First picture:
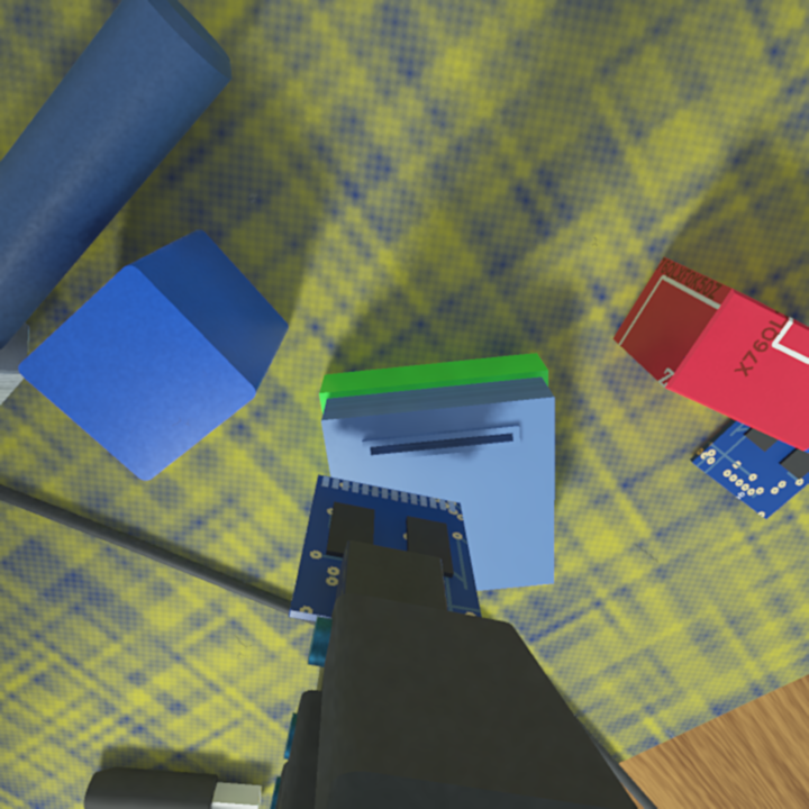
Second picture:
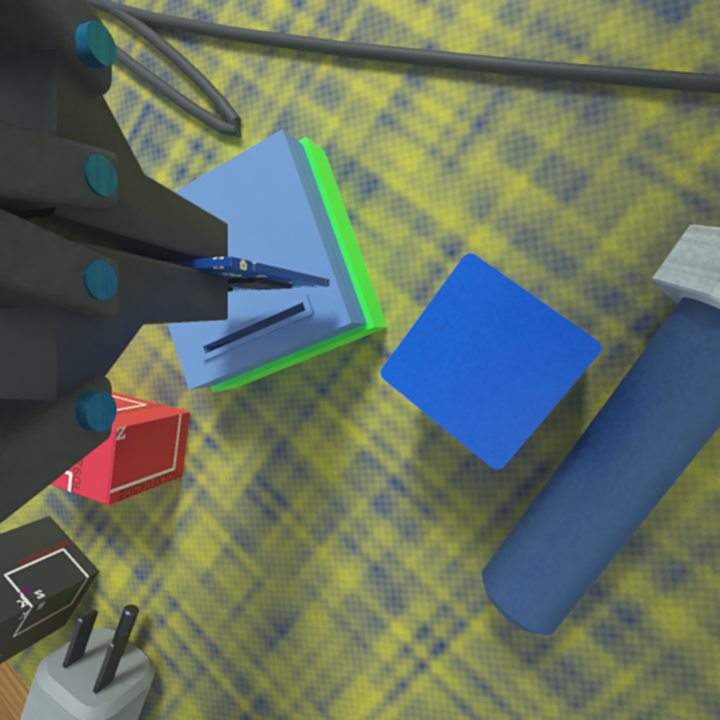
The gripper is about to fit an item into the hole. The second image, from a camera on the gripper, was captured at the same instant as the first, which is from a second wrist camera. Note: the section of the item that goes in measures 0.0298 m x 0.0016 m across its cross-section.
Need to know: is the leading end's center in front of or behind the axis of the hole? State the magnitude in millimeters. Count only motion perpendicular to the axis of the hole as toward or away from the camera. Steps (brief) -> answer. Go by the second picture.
The second picture: leading end at (269, 286), hole at (252, 329)
The first picture: leading end at (389, 491), hole at (441, 444)
Let g be the gap along the axis, d the offset away from the second picture's camera, and s the offset downward in the second picture
s ≈ -10.3 mm
In the second picture it looks -3.8 mm out along the axis: 0.52 g + 0.85 d + 0.06 s = -3.8
In the first picture it looks -12.0 mm across the axis (right is positive): 0.87 d + 0.49 s = -12.0
Solving: g = 6.9 mm, d = -8.0 mm
Answer: in front, 8.0 mm
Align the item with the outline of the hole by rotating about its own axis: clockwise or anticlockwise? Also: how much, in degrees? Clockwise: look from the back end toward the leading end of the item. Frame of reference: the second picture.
anticlockwise, 20°
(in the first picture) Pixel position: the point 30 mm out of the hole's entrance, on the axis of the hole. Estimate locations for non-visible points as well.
(455, 530)
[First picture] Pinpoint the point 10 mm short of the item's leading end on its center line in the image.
(389, 520)
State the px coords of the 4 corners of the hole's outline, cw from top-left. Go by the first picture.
(369, 447), (513, 432), (513, 441), (370, 455)
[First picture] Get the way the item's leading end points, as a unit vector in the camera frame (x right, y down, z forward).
[-0.02, -0.42, 0.91]
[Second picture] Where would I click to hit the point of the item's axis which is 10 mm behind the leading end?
(245, 282)
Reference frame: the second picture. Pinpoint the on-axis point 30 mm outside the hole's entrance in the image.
(169, 328)
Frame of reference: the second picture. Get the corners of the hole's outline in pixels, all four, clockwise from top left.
(202, 346), (302, 301), (305, 310), (205, 354)
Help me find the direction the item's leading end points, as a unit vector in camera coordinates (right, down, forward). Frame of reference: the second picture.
[0.34, -0.05, 0.94]
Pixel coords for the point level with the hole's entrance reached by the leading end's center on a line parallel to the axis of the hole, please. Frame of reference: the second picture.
(283, 288)
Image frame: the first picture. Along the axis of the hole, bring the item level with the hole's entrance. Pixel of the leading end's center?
(389, 473)
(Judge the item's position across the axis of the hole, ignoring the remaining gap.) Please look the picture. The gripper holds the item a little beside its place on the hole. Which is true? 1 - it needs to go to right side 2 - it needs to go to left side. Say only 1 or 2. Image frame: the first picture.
1
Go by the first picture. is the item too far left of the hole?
yes
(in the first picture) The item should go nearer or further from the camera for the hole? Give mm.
Nearer, 6.2 mm.
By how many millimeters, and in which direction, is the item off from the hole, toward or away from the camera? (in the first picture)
6.2 mm away from the camera
